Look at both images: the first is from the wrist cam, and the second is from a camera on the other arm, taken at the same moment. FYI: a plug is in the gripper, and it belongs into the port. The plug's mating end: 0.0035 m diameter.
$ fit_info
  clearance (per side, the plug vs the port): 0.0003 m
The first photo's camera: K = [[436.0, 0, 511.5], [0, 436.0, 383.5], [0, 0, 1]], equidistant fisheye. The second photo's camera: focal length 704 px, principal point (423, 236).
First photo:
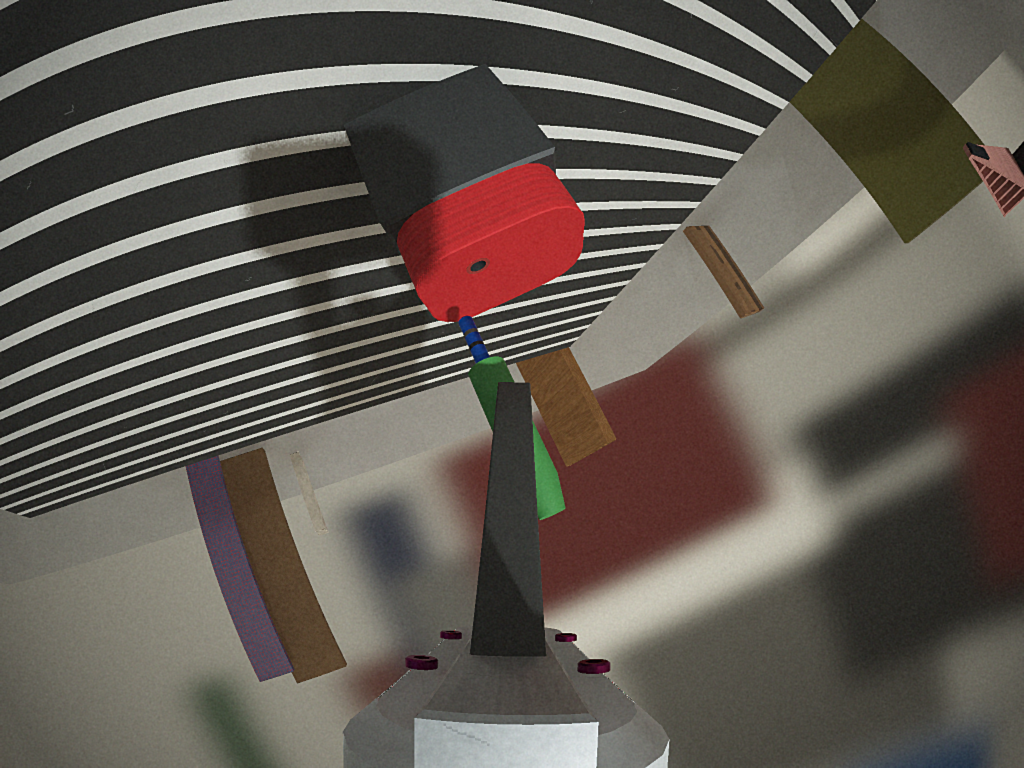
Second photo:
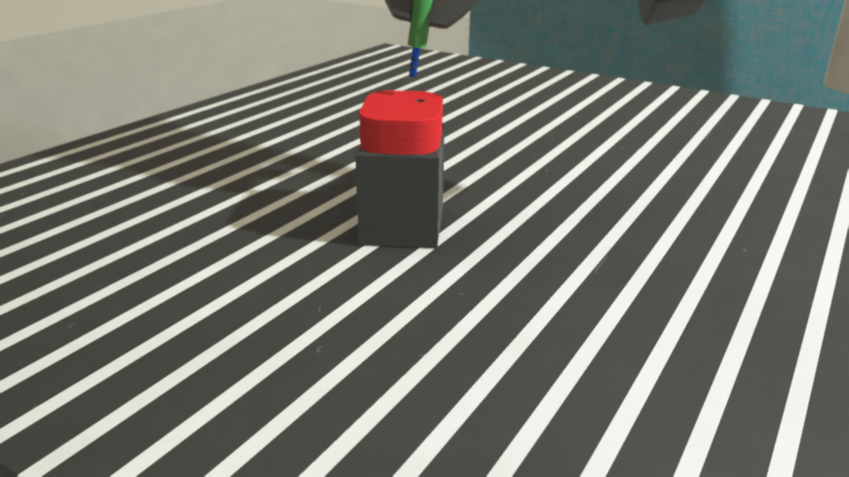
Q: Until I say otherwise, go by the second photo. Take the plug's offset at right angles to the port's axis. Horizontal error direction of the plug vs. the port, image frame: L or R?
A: L
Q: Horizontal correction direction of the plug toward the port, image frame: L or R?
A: R
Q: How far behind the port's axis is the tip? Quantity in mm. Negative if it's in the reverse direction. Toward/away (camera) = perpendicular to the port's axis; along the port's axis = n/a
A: 8.5
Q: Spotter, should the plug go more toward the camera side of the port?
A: Yes
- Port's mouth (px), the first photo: (478, 266)
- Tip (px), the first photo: (464, 319)
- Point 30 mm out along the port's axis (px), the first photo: (534, 378)
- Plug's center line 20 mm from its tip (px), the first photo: (496, 391)
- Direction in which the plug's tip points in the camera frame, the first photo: [-0.39, -0.83, 0.39]
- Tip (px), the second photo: (412, 76)
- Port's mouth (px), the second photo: (420, 100)
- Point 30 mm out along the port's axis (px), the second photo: (420, 32)
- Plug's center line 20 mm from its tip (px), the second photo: (418, 32)
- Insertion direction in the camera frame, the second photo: [-0.01, 0.89, 0.46]
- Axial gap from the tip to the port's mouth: 8.8 mm
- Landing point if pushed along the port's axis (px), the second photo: (412, 95)
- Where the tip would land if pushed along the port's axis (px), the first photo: (450, 289)
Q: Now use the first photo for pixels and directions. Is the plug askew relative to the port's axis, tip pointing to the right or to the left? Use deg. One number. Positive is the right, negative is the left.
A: 0
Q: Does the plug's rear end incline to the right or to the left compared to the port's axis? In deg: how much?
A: 0°
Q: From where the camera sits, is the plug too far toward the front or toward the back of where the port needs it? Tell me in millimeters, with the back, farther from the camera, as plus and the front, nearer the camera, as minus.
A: +4.3 mm
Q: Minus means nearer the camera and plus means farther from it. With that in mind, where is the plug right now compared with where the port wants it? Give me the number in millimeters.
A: +4.3 mm
